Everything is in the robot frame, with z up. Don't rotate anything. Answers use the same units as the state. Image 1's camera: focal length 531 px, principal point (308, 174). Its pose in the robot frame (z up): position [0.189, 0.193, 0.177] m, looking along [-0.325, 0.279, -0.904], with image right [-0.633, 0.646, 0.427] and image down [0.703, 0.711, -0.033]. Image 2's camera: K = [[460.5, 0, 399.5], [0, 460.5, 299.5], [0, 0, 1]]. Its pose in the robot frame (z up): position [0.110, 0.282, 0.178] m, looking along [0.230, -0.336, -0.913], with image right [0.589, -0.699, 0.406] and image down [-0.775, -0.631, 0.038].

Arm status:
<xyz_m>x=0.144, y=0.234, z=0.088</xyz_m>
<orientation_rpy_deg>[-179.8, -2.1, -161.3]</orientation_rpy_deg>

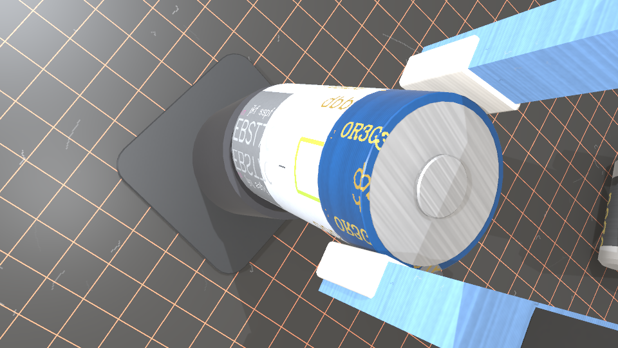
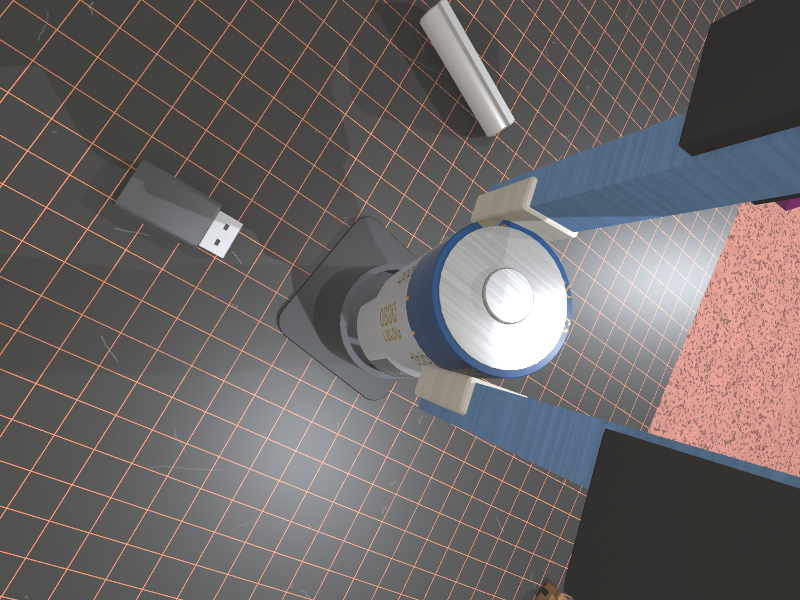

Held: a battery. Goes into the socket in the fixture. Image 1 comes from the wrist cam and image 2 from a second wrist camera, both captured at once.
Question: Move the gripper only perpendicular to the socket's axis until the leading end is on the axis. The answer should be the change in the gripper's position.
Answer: x=0.000, y=0.003, z=0.000
